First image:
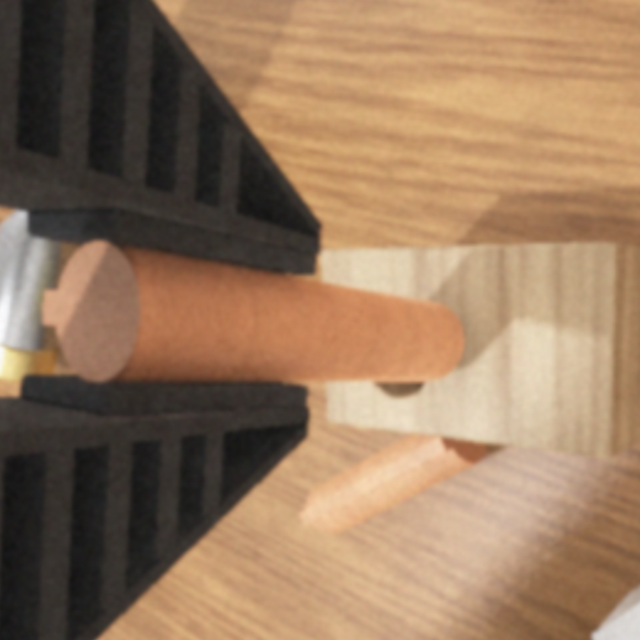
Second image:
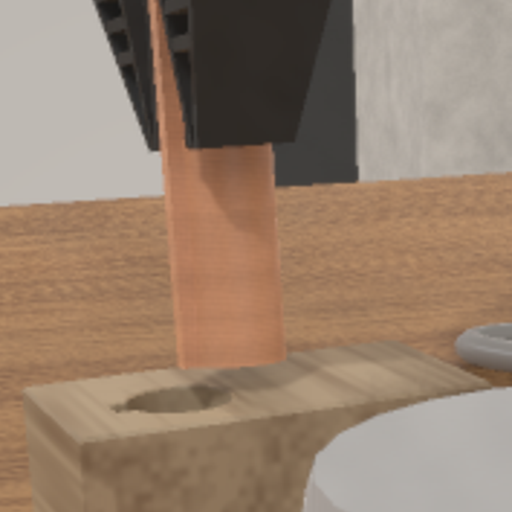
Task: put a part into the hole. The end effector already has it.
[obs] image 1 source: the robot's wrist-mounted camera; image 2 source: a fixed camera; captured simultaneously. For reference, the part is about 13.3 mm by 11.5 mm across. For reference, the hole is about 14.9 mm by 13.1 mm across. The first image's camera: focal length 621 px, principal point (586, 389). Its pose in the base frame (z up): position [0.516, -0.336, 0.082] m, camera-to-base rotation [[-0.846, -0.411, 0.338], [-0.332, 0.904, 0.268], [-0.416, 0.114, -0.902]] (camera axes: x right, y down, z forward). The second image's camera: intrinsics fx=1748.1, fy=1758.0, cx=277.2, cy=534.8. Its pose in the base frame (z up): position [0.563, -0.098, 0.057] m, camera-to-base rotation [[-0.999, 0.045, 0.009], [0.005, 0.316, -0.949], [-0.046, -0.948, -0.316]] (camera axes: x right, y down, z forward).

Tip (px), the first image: (430, 341)
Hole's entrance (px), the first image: (396, 357)
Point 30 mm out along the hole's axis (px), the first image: (212, 375)
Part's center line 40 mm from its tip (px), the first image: (140, 315)
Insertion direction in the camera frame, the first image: [0.42, -0.11, 0.90]
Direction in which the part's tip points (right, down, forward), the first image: [0.40, -0.01, 0.92]
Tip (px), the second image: (240, 361)
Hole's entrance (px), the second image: (179, 398)
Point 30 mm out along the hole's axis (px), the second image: (162, 145)
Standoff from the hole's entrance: 2.9 mm
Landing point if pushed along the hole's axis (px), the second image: (241, 384)
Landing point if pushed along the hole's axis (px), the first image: (443, 340)

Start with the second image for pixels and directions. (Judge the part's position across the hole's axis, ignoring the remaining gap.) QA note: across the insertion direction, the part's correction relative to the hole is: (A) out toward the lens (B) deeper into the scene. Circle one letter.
A

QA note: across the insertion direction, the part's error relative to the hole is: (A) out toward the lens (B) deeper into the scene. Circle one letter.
B

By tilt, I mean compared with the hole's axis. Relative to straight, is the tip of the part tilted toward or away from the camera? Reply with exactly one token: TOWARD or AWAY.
TOWARD

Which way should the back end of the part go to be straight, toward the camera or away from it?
Toward the camera, by 6°.

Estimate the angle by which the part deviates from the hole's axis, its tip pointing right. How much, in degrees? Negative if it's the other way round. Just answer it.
1
